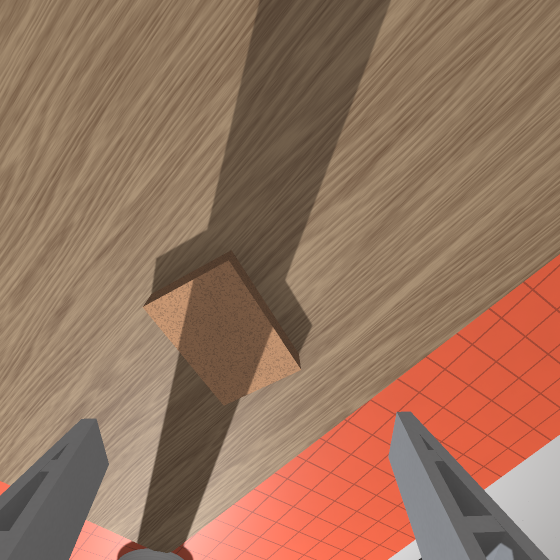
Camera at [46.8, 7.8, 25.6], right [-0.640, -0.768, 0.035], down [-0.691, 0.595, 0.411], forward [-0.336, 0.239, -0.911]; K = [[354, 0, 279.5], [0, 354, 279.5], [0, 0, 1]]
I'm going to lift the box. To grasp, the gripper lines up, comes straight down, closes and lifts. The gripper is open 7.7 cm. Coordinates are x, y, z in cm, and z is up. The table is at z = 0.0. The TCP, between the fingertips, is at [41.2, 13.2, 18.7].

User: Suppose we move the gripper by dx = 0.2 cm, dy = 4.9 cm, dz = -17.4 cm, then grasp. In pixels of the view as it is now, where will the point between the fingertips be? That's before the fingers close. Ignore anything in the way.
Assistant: [208, 278]

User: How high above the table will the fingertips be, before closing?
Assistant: 1.2 cm

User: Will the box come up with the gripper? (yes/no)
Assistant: no

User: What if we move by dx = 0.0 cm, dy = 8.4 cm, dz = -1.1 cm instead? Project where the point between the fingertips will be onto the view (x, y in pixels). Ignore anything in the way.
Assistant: [73, 527]

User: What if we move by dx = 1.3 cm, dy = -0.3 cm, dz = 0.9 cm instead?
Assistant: [219, 433]
